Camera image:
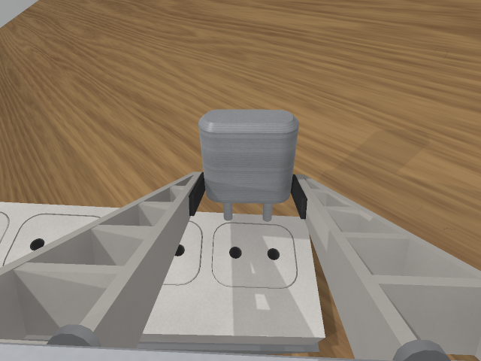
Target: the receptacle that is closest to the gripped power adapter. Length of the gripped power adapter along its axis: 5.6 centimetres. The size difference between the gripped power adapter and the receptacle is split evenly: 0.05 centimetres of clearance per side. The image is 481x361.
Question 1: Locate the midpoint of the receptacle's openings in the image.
(254, 253)
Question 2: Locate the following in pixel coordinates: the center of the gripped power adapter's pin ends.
(247, 218)
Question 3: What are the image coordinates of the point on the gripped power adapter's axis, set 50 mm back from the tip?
(248, 130)
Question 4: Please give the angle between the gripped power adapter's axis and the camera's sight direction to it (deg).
43°
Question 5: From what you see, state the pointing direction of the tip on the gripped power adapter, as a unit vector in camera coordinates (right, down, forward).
[0.02, 0.78, 0.63]
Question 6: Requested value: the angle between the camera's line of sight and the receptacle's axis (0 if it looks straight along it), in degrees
25°
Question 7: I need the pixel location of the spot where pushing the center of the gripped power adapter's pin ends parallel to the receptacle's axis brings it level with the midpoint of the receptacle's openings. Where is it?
(244, 229)
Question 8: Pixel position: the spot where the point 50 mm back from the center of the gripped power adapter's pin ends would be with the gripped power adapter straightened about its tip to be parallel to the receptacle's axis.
(264, 150)
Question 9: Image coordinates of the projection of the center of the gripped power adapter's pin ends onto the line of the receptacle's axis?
(258, 243)
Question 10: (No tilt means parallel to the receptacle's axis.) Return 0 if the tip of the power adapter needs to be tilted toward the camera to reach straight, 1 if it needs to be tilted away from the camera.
1
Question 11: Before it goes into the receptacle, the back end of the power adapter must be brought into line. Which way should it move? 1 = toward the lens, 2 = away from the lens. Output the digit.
1
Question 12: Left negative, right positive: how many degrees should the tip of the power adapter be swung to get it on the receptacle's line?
-10°
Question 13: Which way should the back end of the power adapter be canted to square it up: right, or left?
It should be canted right.
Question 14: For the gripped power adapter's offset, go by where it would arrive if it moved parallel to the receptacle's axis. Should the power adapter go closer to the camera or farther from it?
Closer
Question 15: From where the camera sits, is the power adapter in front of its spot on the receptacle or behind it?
behind
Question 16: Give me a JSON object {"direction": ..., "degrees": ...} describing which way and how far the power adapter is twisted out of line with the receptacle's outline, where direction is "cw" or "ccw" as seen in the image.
{"direction": "cw", "degrees": 3}
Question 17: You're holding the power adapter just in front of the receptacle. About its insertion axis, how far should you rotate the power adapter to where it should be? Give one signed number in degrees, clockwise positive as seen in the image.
-3°
